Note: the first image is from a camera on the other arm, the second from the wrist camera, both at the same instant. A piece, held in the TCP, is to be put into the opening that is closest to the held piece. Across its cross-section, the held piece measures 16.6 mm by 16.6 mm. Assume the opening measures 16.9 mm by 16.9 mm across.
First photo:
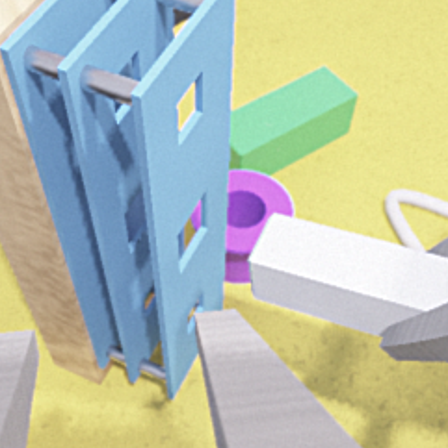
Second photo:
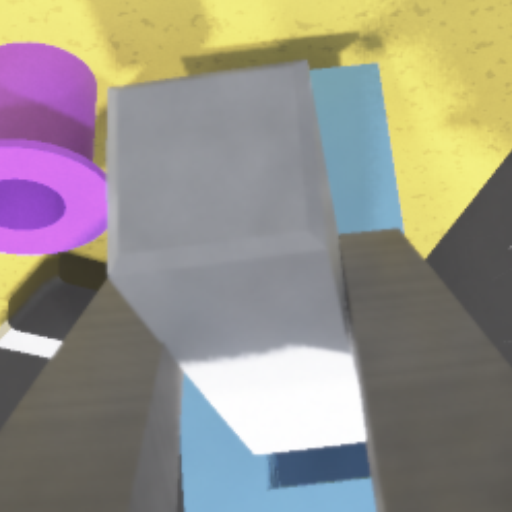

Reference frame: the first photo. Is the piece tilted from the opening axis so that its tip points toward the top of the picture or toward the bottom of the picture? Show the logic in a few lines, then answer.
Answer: Tip at (260, 255)
30 mm back along its center line: (370, 286)
If it were straight, that would be at (367, 297)
The difference has a component of 11.0 px toward the top of the picture
At about 3.92 px/mm, that's 11.0 / 3.92 = 2.8 mm
Its back end leans asin(2.8 / 30) = 5° that way, so its tip points toward the bottom of the picture
Final answer: Down
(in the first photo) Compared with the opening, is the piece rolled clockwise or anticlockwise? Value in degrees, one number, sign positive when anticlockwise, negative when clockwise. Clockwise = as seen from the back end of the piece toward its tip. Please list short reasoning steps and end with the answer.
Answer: Across its tip, its midline runs from (249, 276) to (269, 236)
Matched to the opening, that would run from (249, 276) to (269, 236)
So it's rolled about 0°
Final answer: 0
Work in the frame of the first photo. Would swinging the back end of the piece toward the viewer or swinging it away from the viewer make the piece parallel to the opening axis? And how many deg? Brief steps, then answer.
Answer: If it were straight, the piece would be seen about 80° from end-on
It's seen about 75° from end-on
Its back end leans 80 - 75 = 5° toward the viewer, so its tip points away from the viewer
Final answer: Away, 5 deg
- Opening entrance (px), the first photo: (193, 231)
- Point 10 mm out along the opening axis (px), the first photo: (227, 244)
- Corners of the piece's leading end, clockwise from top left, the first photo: (268, 218), (270, 252), (251, 291), (248, 259)
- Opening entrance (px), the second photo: (316, 432)
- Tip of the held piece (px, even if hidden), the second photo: (307, 393)
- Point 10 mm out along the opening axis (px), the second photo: (311, 411)
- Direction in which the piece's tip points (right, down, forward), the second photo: [-0.01, 0.40, 0.92]
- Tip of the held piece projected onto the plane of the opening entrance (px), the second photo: (317, 436)
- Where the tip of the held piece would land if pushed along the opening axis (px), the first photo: (193, 230)
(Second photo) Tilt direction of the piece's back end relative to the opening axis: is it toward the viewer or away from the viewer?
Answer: Toward
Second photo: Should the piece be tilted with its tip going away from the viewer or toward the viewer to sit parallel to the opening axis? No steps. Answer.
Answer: Toward
